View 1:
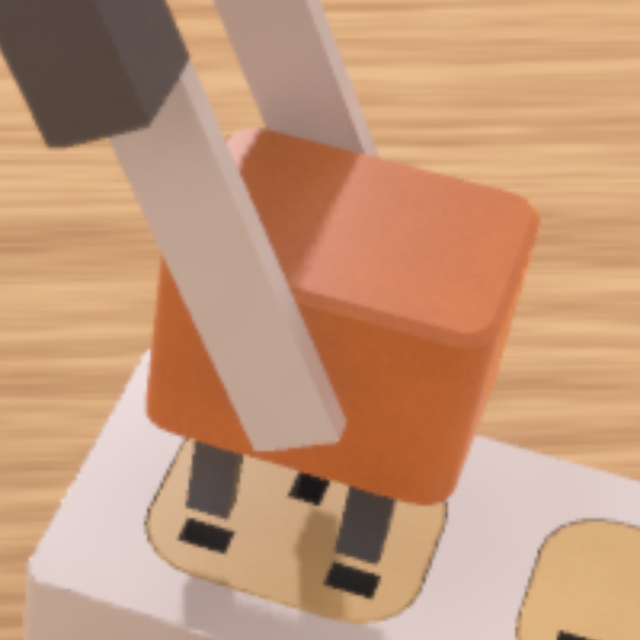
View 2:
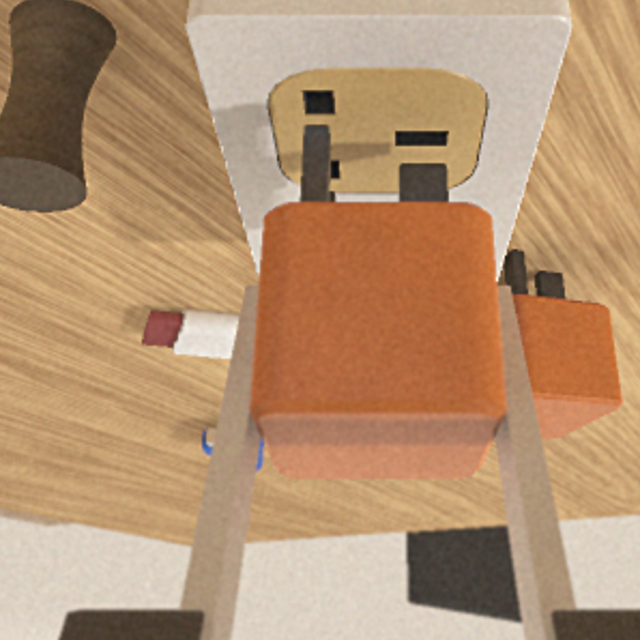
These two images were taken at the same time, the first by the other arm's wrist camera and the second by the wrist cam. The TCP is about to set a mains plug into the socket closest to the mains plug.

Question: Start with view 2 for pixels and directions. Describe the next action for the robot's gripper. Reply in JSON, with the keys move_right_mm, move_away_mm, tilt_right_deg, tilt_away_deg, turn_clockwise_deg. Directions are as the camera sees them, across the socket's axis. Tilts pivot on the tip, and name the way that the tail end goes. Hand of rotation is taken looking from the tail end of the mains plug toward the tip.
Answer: {"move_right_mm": 0.0, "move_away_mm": 0.0, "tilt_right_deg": 0, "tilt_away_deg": 0, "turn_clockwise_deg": 0}
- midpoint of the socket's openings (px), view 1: (297, 514)
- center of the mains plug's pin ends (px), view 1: (303, 486)
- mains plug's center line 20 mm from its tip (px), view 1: (324, 380)
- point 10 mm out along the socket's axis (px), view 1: (307, 465)
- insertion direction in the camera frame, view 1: [-0.04, 0.64, 0.77]
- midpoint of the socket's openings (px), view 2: (377, 138)
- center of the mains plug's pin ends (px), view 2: (377, 167)
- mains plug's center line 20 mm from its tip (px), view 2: (377, 279)
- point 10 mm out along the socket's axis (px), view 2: (377, 189)
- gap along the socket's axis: 6 mm
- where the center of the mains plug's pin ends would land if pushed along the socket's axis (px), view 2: (377, 138)
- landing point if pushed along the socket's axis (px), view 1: (297, 514)
